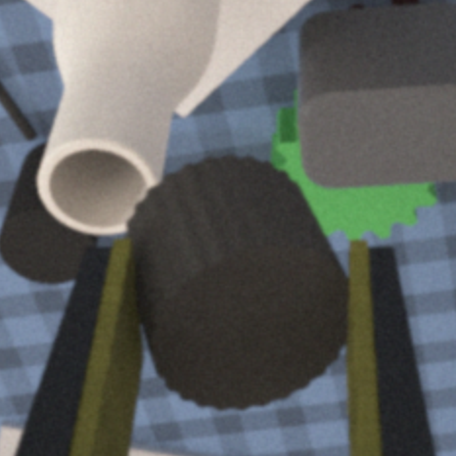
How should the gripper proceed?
Tilt the gripped cap's rear end 16 degrees to the left and 5 degrees further from the camera, pivoting on its leading end. Shift the gripped cap 14.9 mm to the left and 8.5 mm further from the camera. Then slide it straight on.
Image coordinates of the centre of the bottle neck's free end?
(98, 189)
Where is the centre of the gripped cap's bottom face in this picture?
(217, 235)
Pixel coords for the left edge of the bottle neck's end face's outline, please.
(37, 179)
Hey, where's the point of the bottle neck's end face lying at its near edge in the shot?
(104, 140)
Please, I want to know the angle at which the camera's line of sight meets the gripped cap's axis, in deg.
39 degrees
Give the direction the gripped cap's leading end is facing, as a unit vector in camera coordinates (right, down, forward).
[-0.29, -0.52, 0.81]
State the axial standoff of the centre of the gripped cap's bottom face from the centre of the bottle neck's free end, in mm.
15.8 mm
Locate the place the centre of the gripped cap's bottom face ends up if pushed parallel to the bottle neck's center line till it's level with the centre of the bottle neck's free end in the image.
(225, 154)
